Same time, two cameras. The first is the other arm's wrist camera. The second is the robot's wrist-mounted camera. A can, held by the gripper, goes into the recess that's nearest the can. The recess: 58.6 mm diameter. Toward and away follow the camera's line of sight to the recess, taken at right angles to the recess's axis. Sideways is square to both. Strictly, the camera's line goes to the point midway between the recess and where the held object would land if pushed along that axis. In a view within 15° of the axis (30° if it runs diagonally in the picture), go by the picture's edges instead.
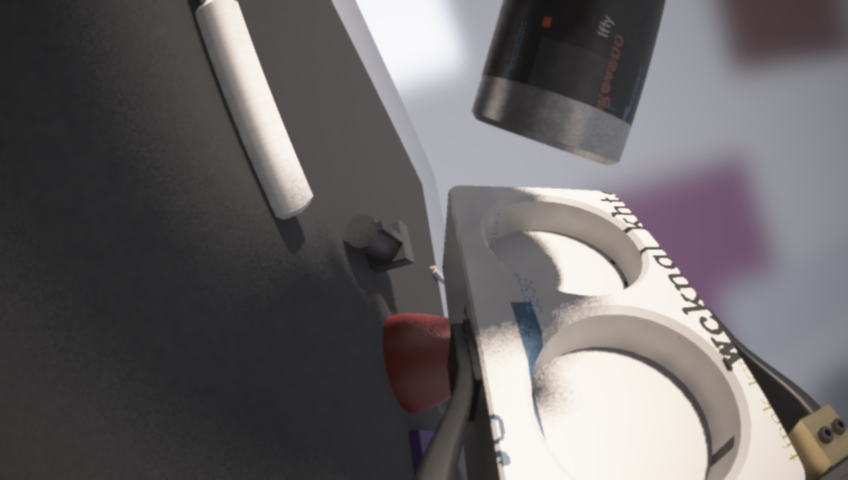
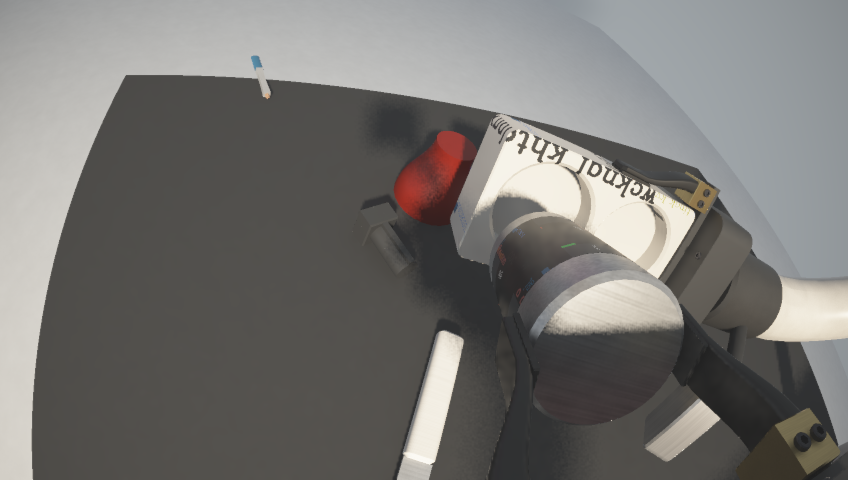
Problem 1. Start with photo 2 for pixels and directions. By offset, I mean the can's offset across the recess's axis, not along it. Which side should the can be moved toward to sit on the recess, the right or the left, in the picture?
right
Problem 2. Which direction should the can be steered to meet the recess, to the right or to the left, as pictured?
It should be steered to the right.
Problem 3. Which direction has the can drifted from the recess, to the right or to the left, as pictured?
It has drifted to the left.
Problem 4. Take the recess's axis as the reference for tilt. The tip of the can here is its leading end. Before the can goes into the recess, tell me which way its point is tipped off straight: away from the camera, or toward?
Away
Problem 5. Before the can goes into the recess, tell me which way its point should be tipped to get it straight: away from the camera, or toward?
Toward
